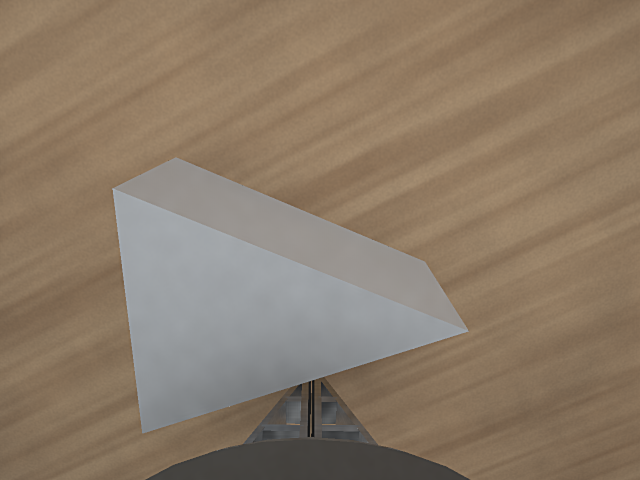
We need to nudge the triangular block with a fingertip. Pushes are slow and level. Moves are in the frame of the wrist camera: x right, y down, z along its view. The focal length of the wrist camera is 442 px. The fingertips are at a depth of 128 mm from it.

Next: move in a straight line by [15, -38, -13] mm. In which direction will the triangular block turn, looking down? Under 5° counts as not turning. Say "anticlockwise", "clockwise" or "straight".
anticlockwise

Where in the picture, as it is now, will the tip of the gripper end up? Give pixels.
[369, 251]
